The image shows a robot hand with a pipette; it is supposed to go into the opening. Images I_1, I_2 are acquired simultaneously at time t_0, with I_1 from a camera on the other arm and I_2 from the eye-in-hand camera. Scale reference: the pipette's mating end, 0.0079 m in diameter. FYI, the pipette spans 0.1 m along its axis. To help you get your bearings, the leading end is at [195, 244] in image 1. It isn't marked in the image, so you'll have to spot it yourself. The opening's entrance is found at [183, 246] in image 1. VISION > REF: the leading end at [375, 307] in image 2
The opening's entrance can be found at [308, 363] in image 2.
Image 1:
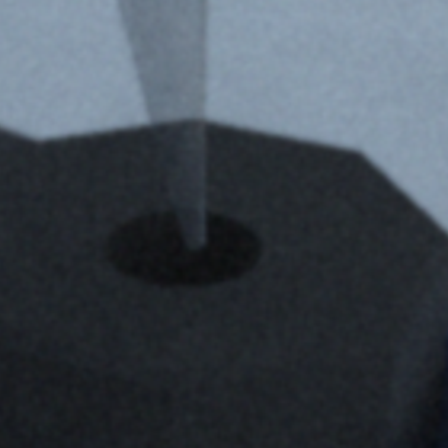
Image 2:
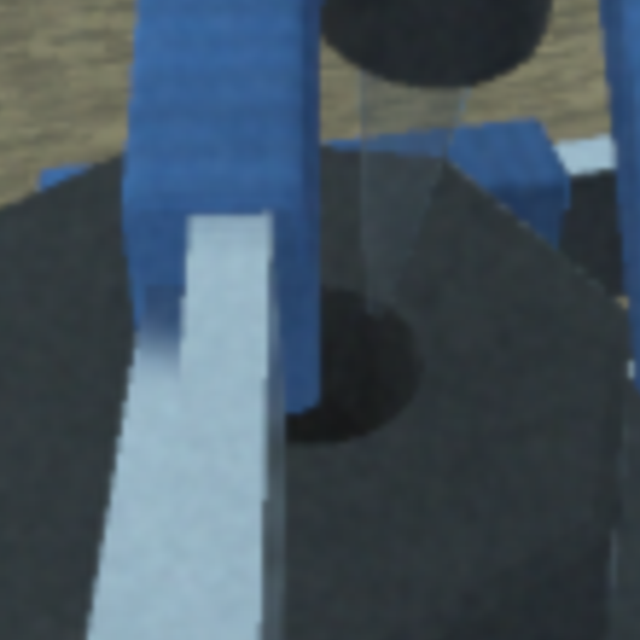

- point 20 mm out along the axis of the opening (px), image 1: [185, 41]
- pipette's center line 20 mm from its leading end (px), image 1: [167, 39]
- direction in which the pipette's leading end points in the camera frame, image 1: [0.12, 0.90, 0.41]
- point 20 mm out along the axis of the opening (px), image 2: [303, 132]
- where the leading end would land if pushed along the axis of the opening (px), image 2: [375, 338]
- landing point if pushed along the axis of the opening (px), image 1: [194, 272]
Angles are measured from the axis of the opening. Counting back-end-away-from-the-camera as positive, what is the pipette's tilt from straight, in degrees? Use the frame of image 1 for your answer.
-4 degrees
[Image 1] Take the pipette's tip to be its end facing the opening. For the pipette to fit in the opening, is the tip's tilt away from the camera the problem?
Yes
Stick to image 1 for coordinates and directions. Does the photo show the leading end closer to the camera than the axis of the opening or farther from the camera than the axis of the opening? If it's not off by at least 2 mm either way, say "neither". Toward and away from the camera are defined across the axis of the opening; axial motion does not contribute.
closer
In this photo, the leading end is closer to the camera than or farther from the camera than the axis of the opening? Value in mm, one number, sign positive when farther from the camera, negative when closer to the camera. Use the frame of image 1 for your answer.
-4.7
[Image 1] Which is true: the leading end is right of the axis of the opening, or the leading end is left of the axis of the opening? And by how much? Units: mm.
right, 1.1 mm
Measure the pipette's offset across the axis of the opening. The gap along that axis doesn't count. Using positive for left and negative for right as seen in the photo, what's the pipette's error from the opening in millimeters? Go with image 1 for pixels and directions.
-1.1 mm
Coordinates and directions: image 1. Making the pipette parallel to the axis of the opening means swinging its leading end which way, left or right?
left
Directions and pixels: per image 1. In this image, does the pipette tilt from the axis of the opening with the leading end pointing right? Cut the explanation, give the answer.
yes
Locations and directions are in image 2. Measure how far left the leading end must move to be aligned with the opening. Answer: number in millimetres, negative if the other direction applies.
4.3
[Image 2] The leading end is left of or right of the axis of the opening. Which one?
right
